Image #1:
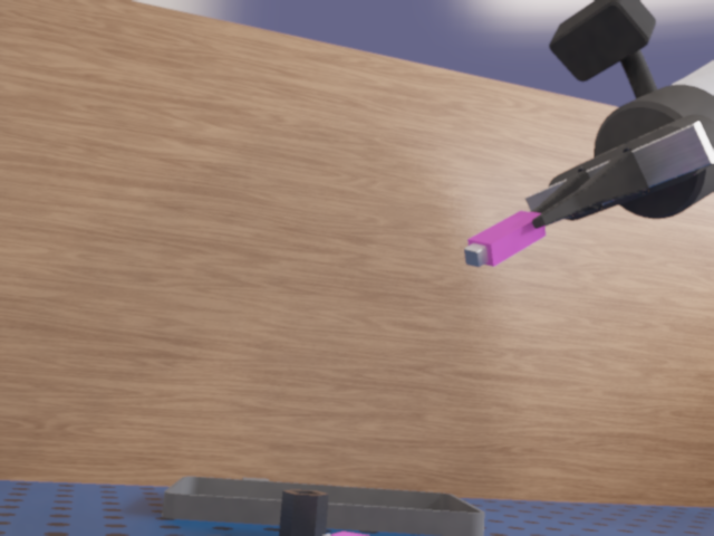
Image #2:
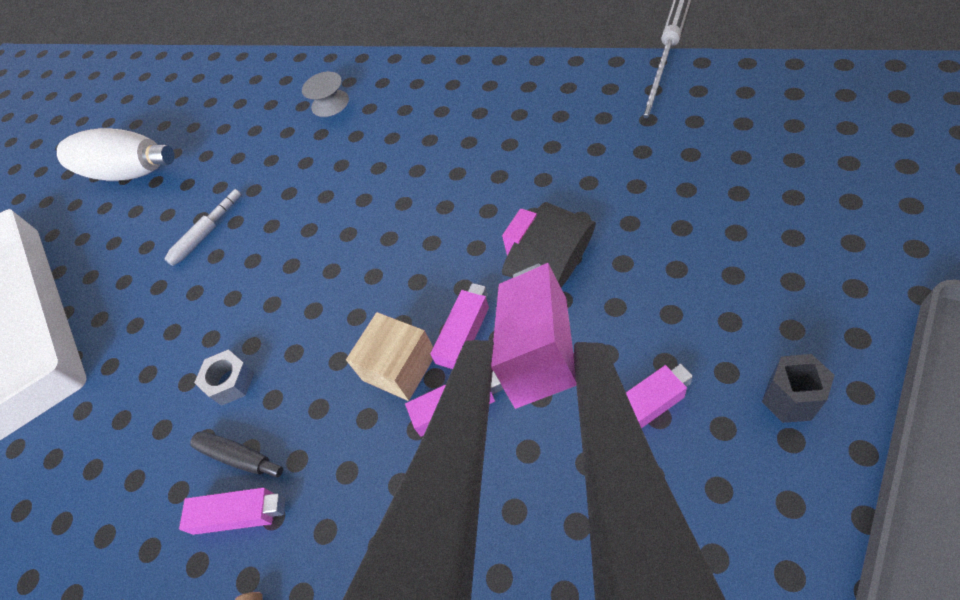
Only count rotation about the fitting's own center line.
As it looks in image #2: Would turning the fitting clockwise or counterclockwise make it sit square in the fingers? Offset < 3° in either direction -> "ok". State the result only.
clockwise

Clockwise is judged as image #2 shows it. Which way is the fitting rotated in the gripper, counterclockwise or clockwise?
counterclockwise

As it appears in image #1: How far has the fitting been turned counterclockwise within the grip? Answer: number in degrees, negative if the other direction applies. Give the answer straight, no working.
-26
